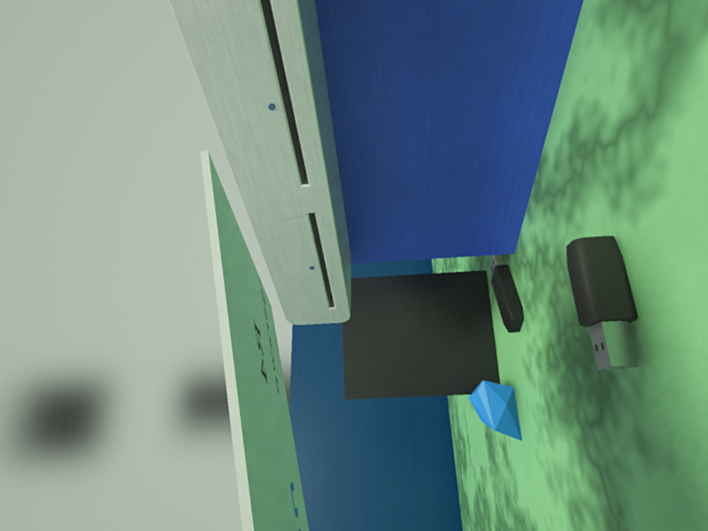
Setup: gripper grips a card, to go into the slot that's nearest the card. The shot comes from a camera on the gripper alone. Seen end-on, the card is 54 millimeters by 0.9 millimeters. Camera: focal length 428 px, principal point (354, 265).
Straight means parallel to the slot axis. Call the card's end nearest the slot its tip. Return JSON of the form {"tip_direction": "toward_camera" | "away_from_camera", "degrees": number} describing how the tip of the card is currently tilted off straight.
{"tip_direction": "toward_camera", "degrees": 12}
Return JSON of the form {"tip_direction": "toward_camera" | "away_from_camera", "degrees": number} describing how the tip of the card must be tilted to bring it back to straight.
{"tip_direction": "away_from_camera", "degrees": 12}
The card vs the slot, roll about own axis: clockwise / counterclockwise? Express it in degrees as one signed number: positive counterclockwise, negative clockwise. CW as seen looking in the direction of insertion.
-5
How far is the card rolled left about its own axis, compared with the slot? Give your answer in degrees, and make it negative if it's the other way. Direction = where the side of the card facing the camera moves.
-5
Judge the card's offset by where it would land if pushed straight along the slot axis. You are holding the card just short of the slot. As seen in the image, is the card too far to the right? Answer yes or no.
No
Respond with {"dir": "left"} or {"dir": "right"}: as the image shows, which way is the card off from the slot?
{"dir": "left"}
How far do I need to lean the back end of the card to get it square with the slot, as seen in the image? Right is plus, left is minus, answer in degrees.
-18°
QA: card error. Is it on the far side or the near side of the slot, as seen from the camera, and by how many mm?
Near side, 3 mm
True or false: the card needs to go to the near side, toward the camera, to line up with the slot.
False
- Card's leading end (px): (247, 252)
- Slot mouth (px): (287, 105)
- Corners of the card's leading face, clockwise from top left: (203, 157), (210, 156), (270, 303), (266, 303)
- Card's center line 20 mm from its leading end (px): (263, 363)
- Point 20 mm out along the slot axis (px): (279, 145)
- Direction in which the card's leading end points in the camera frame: [-0.23, -0.88, 0.41]
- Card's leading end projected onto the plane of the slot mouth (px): (284, 91)
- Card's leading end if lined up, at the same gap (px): (253, 267)
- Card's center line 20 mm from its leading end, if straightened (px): (224, 352)
